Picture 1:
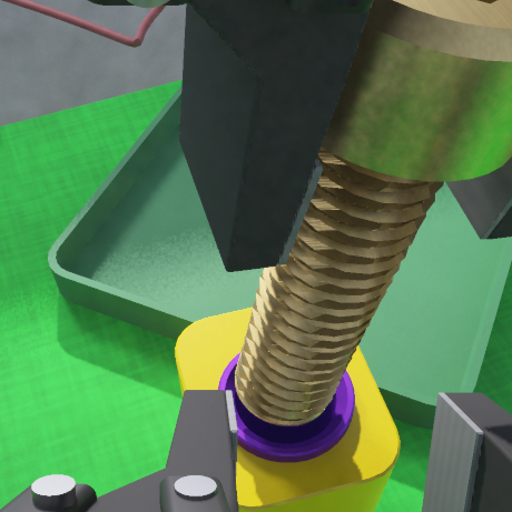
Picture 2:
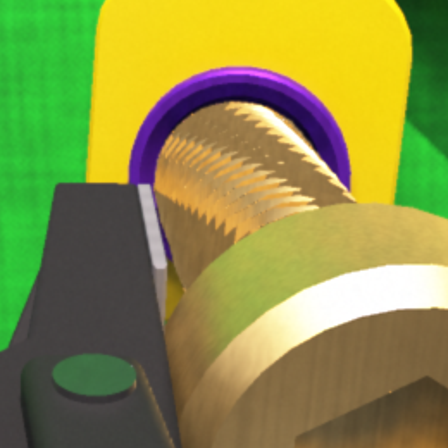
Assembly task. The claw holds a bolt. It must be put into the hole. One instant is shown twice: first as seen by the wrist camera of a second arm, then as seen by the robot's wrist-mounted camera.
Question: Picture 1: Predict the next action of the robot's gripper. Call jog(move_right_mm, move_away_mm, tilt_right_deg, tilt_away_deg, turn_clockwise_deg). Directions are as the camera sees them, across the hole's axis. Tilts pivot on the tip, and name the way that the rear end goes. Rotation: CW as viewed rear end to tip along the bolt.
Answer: jog(0.9, -0.4, -10, -4, 0)
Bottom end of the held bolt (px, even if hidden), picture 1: [281, 385]
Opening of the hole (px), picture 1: [285, 392]
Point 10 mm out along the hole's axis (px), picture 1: [288, 365]
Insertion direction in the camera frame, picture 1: [0.04, 0.55, 0.83]
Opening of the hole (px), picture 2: [238, 180]
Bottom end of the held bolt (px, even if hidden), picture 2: [232, 177]
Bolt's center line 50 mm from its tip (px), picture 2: [316, 334]
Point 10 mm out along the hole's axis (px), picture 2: [234, 202]
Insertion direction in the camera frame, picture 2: [0.14, -0.21, 0.97]
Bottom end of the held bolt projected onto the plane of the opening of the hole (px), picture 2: [233, 174]
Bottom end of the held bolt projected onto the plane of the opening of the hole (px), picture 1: [281, 390]
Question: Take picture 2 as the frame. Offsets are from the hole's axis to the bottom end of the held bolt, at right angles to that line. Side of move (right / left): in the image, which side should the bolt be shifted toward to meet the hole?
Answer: Right
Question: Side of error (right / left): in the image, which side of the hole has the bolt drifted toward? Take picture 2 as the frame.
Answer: Left
